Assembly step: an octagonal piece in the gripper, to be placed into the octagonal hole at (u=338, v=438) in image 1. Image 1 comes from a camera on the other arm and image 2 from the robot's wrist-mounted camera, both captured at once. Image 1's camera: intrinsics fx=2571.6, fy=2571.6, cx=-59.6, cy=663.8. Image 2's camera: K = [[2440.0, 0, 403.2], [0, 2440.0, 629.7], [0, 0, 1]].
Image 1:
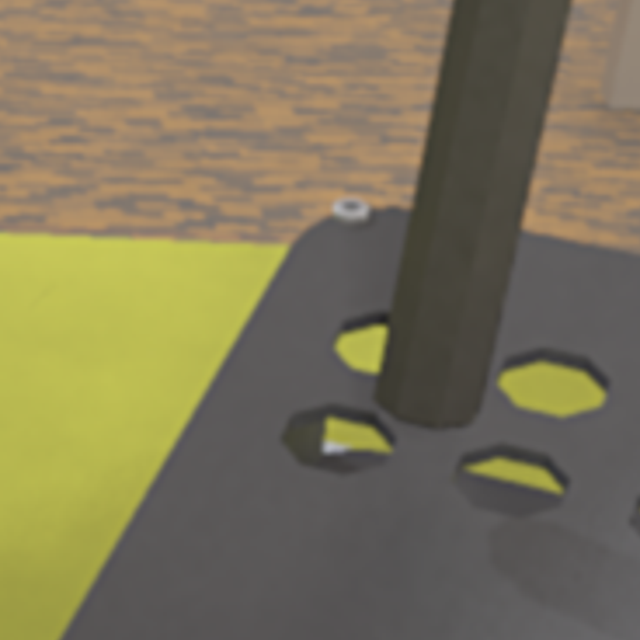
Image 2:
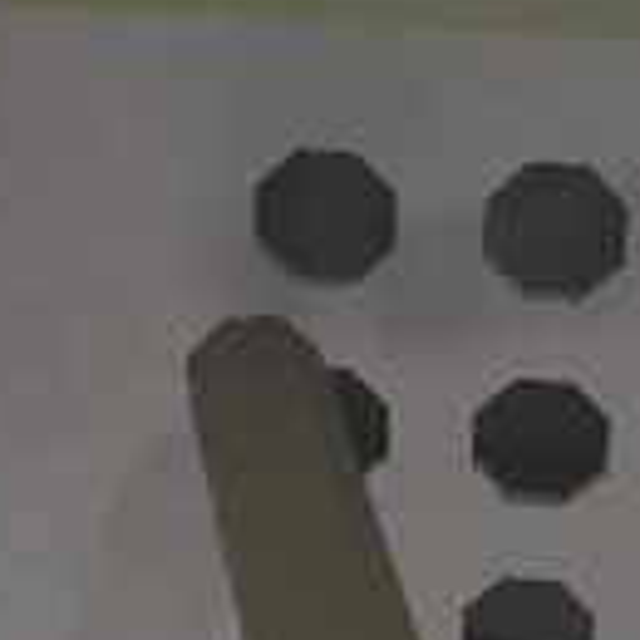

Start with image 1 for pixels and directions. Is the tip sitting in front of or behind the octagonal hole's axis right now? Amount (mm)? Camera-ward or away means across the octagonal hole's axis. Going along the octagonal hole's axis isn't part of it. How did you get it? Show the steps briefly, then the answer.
Image 1: tip at [426, 408], octagonal hole at [338, 438]
Image 2: tip at [253, 374], octagonal hole at [324, 219]
Let g be the gap along the axis, d the offset away from image 1's camera, and s the offset to the right in image 1
s ≈ 10.2 mm
In image 1 it looks 4.6 mm out along the axis: 0.79 g + 0.61 d - 0.01 s = 4.6
In image 2 it looks -2.0 mm across the axis (right is positive): 0.89 d + 0.46 s = -2.0
Solving: g = 11.8 mm, d = -7.5 mm
Final answer: 7.5 mm in front
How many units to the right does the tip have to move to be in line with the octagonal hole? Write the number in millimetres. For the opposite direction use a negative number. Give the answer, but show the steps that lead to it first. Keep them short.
Tip at [426, 408], octagonal hole at [338, 438]
Gap along the axis ≈ 11.8 mm
Pushed straight in, it lands at [415, 484]
Its miss has a component of 82.2 px to the right
Scale that way ≈ 8.06 px/mm
Offset = 82.2 / 8.06 = 10.2 mm
Final answer: -10.2
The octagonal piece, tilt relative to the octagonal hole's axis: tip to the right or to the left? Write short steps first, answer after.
Tip at [426, 408]
30 mm back along its center line: [476, 172]
If it were straight, that would be at [455, 196]
The difference has a component of 18.3 px to the right
At about 8.9 px/mm, that's 18.3 / 8.9 = 2.1 mm
Its rear end leans asin(2.1 / 30) = 4° that way, so its tip points to the left
Final answer: Left
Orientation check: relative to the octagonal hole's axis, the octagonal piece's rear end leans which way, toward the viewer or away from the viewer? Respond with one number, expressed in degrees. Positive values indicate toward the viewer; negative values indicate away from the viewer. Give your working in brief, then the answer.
Tip at [426, 408]
30 mm back along its center line: [476, 172]
If it were straight, that would be at [455, 196]
The difference has a component of 33.5 px away from the viewer
At about 4.71 px/mm, that's 33.5 / 4.71 = 7.1 mm
Its rear end leans asin(7.1 / 30) = 14° that way, so its tip points toward the viewer
Final answer: -14
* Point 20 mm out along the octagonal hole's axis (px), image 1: [353, 308]
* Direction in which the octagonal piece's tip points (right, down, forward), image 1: [-0.10, 0.86, 0.50]
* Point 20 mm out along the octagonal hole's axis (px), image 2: [301, 294]
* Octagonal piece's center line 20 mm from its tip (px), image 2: [279, 467]
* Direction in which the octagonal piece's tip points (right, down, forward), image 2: [-0.17, -0.50, 0.85]
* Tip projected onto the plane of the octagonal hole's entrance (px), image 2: [268, 327]
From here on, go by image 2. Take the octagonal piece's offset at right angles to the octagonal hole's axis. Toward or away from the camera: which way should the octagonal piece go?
Toward the camera
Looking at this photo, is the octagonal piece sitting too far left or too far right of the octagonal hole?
It's sitting too far left.
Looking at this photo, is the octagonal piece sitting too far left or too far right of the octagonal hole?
It's sitting too far left.
